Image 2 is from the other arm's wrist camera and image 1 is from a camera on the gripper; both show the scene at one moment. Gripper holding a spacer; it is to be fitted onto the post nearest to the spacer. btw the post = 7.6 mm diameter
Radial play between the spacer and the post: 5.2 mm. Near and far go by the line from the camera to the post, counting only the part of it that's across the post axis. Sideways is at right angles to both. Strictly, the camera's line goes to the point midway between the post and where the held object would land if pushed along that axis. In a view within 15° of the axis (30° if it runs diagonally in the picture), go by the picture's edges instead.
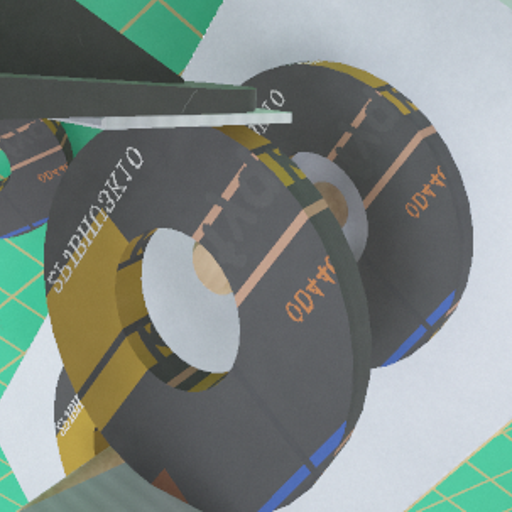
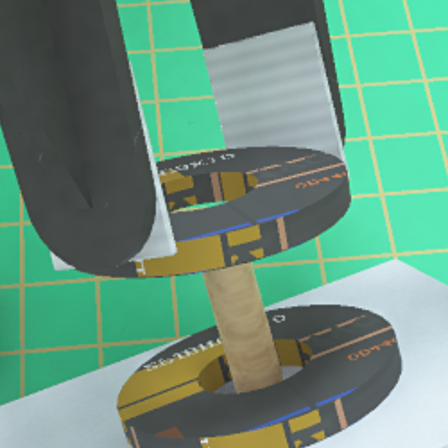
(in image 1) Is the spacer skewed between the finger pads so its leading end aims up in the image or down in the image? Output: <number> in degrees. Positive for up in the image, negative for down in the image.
7
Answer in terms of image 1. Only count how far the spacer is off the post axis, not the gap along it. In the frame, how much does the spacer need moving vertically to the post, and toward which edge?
2.2 mm, toward the top edge
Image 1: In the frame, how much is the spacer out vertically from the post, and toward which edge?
2.2 mm, toward the bottom edge
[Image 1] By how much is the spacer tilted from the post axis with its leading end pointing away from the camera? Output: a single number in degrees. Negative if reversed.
5
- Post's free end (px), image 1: [210, 266]
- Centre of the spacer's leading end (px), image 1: [198, 293]
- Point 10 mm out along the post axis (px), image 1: [150, 296]
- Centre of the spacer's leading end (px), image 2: [202, 221]
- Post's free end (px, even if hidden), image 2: [215, 229]
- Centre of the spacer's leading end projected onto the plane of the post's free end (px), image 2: [206, 235]
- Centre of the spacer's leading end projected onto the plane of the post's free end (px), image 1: [211, 286]
